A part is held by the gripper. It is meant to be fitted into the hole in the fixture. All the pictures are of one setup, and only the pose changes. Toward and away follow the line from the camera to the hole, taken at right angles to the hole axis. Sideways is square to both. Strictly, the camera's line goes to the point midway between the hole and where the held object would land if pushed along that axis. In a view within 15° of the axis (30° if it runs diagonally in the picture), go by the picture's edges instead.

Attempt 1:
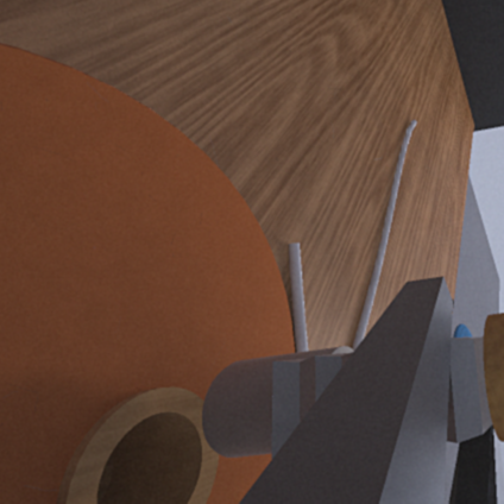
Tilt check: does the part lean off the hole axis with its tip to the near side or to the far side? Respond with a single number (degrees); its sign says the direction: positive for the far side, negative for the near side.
0

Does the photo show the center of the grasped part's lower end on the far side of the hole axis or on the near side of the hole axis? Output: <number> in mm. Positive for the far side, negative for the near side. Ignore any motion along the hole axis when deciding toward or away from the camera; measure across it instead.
7

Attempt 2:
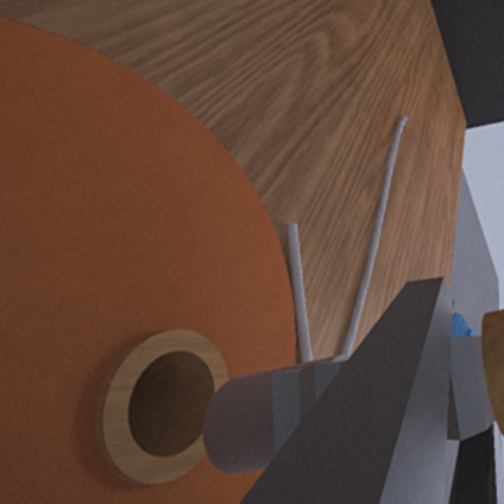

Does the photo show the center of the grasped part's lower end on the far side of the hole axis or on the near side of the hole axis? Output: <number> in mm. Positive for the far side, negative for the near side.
-1

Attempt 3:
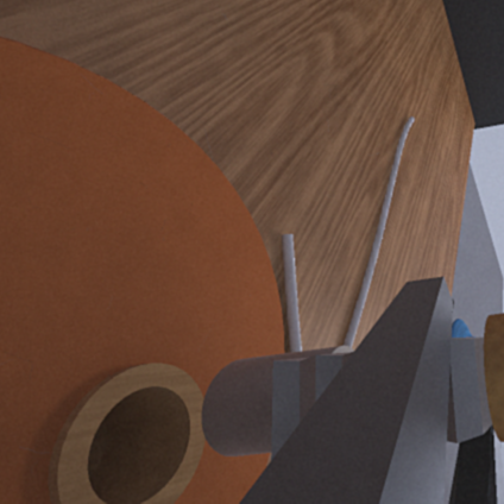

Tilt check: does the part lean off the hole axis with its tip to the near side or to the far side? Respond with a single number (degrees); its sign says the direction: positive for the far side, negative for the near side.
0

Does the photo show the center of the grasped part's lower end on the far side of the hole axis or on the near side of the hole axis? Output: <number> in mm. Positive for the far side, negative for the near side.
5

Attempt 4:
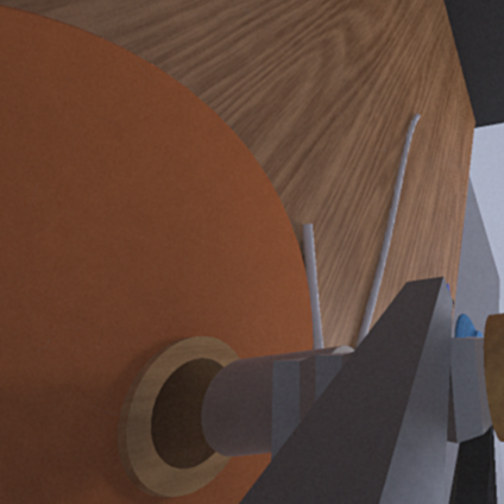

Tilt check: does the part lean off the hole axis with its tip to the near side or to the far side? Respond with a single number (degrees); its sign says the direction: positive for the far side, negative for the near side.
0

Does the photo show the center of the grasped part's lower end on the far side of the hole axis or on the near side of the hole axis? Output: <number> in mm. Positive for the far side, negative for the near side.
0

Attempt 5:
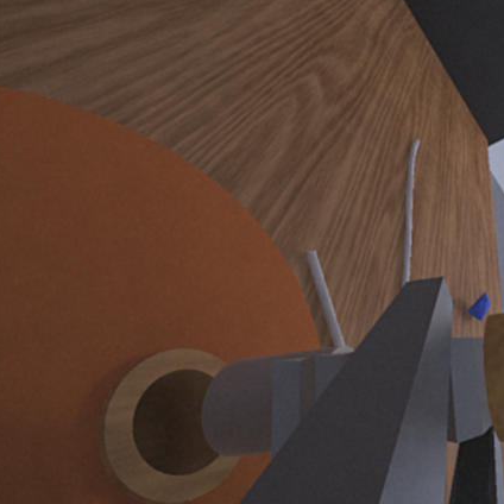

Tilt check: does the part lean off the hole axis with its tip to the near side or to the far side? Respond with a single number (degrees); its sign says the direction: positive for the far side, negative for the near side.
-7

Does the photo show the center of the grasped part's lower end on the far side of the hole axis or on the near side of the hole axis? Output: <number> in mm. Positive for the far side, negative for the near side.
1

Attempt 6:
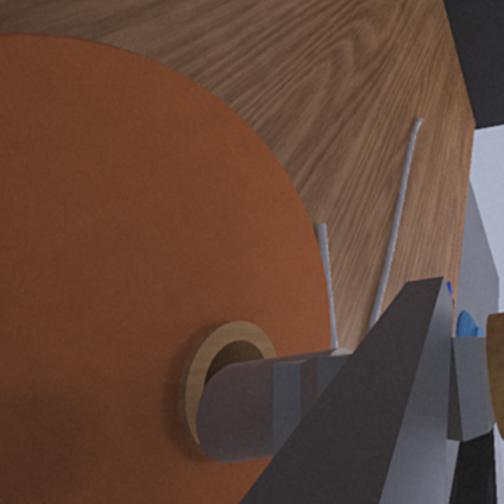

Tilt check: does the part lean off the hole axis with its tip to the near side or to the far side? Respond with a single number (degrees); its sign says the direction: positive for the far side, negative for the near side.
-2

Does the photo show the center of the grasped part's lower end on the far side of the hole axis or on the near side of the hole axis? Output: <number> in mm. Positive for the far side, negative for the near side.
-17

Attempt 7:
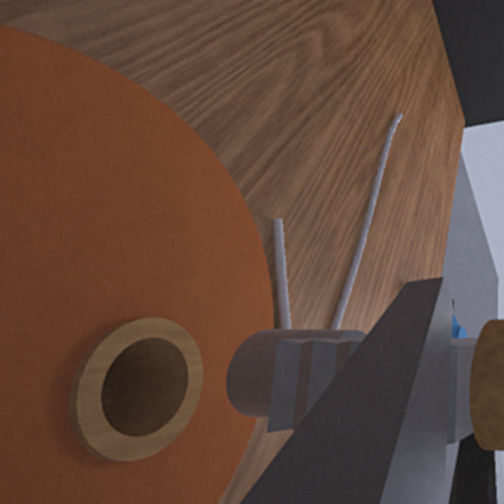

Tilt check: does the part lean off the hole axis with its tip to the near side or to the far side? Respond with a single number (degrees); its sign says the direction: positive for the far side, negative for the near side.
9

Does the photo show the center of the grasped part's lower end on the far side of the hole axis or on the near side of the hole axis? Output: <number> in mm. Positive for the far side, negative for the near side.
2

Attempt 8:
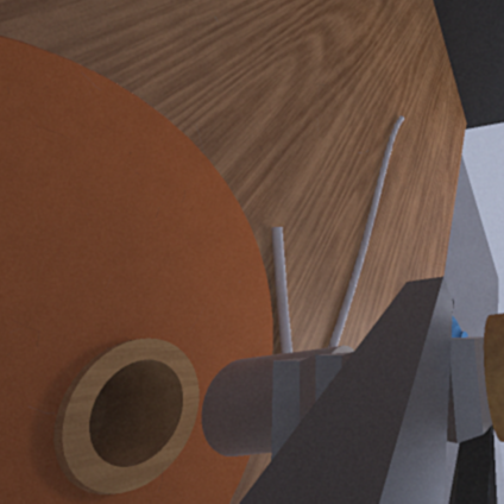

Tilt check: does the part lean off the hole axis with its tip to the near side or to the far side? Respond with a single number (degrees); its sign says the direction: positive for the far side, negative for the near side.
0

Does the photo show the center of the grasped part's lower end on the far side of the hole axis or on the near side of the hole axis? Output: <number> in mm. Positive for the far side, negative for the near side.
-1
